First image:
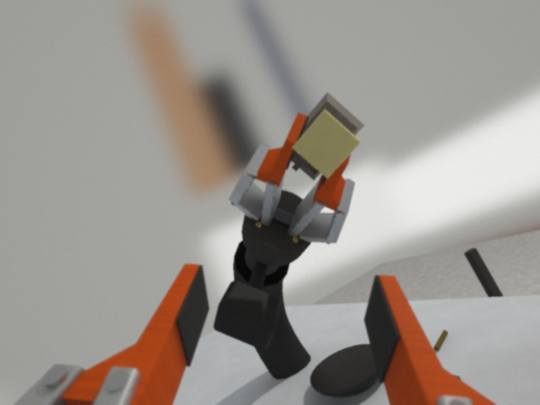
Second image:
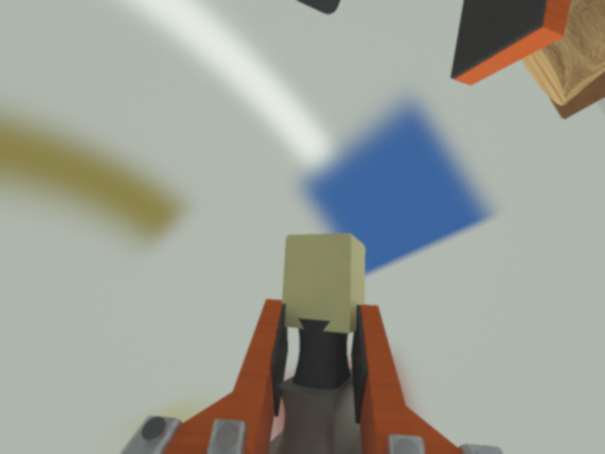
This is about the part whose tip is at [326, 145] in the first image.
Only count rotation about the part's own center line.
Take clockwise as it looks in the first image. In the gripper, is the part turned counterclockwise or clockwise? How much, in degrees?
clockwise, 19°
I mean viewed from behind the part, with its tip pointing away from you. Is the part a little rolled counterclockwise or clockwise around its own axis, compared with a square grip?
counterclockwise
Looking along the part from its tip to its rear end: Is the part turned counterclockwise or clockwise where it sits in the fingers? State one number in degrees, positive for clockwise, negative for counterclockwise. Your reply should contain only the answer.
+19
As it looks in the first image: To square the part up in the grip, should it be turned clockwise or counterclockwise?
counterclockwise
